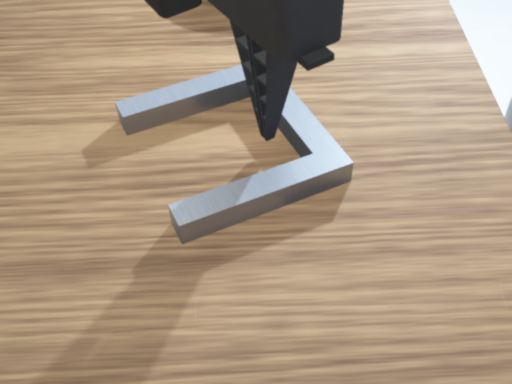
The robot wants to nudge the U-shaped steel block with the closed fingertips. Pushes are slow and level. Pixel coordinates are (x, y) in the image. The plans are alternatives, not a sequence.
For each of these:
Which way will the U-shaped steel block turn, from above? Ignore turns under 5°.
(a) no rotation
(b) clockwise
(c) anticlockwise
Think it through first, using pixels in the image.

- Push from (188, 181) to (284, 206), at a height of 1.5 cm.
Center of mass: (246, 133)
Looking along the push, its line passes 7.1 cm right of the center of mass.
Pushing on the right turns it counterclockwise.
Answer: c

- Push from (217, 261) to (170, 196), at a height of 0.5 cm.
Center of mass: (246, 133)
Looking along the push, its line passes 8.5 cm left of the center of mass.
Pushing on the left turns it clockwise.
Answer: b

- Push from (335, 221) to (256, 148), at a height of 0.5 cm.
Center of mass: (246, 133)
Looking along the push, its line passes 0.1 cm left of the center of mass.
That leaves almost no lever to turn it.
Answer: a

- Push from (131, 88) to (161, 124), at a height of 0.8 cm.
Center of mass: (246, 133)
Looking along the push, its line passes 5.3 cm right of the center of mass.
Pushing on the right turns it counterclockwise.
Answer: c

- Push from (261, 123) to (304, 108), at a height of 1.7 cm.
Center of mass: (246, 133)
The line of the push goes through the center of mass.
That leaves almost no lever to turn it.
Answer: a

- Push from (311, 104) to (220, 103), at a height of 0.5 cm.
Center of mass: (246, 133)
Looking along the push, its line passes 4.7 cm right of the center of mass.
Pushing on the right turns it counterclockwise.
Answer: c

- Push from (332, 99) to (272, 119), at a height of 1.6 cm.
Center of mass: (246, 133)
Looking along the push, its line passes 0.2 cm right of the center of mass.
That leaves almost no lever to turn it.
Answer: a

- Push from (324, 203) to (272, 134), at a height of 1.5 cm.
Center of mass: (246, 133)
Looking along the push, its line passes 1.7 cm right of the center of mass.
Pushing on the right turns it counterclockwise.
Answer: c
